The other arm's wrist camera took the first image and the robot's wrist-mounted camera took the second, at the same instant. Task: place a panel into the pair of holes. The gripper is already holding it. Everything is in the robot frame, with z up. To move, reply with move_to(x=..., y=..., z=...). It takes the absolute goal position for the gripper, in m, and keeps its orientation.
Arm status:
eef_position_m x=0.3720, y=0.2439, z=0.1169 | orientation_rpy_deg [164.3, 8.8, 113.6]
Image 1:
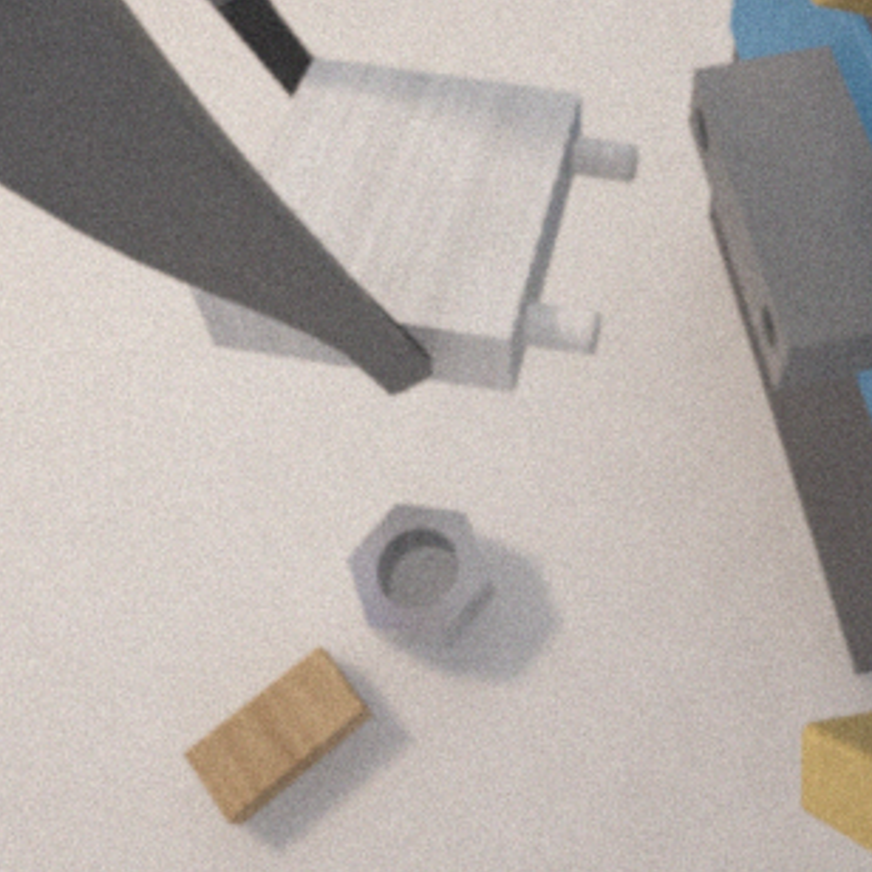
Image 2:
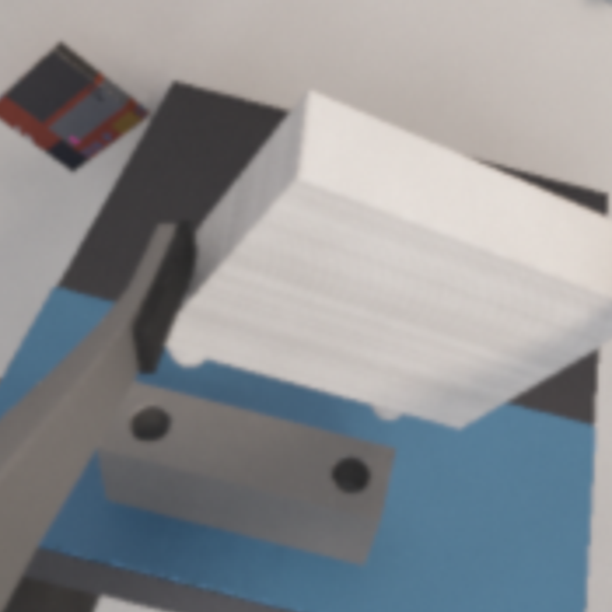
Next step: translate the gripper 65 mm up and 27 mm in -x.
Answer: move_to(x=0.3450, y=0.2439, z=0.1819)
